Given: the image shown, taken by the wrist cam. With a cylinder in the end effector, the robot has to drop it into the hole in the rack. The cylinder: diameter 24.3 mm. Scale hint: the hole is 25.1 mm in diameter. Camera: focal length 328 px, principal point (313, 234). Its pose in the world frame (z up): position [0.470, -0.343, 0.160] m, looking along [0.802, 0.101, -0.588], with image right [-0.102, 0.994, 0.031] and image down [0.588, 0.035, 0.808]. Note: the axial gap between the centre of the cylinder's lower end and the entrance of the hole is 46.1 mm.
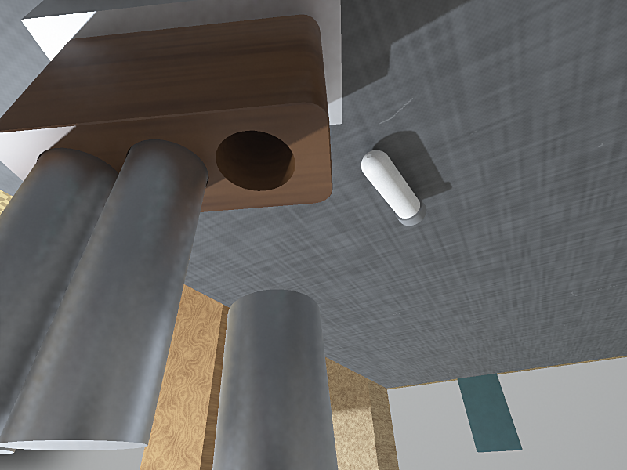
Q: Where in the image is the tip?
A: (274, 315)
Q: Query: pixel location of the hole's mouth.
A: (256, 163)
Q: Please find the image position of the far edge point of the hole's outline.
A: (255, 190)
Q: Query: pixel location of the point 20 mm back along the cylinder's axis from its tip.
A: (275, 393)
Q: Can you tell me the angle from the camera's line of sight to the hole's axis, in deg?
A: 42
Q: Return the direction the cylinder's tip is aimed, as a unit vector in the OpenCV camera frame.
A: [-0.09, -0.73, 0.68]
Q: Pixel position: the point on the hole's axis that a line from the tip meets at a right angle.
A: (242, 295)
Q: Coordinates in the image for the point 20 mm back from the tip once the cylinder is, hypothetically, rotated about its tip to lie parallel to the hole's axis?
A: (271, 397)
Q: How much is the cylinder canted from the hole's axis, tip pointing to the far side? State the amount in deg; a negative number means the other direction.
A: +8
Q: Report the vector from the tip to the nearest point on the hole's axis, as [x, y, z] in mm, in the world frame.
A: [-11.5, -7.7, 0.0]
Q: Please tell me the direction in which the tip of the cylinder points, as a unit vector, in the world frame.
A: [0.13, -0.05, -0.99]
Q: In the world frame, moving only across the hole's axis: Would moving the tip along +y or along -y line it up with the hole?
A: -y
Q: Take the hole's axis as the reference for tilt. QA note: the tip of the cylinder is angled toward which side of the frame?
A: Left
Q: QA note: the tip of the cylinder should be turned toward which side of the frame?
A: Right
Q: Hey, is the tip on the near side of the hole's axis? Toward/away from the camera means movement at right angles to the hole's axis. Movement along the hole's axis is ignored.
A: no
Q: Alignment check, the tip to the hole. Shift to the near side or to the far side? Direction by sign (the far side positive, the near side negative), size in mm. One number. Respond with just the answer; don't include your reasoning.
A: -11.0
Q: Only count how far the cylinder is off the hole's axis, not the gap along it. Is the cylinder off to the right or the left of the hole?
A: It's off to the right.
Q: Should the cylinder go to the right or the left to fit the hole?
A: It should go to the left.
